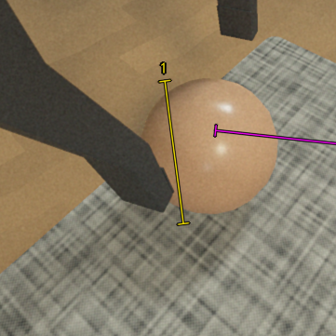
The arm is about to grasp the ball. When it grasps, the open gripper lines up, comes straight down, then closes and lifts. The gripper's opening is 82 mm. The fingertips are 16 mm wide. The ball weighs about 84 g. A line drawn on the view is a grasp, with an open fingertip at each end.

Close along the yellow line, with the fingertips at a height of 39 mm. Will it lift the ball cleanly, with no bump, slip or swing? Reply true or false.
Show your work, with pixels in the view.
Open fingertips: [164, 81] and [183, 223]
Way in: clear.
The fingers overlap it by 23 mm from their tips.
Width at the pads: 58 mm
Once gripped, the pads press on it about 20° from head-on.
Weight: about 84 g
Center of mass: [210, 146], 17 mm horizontally from the middle of where it's gripped
The pads can hold that.
Answer: true
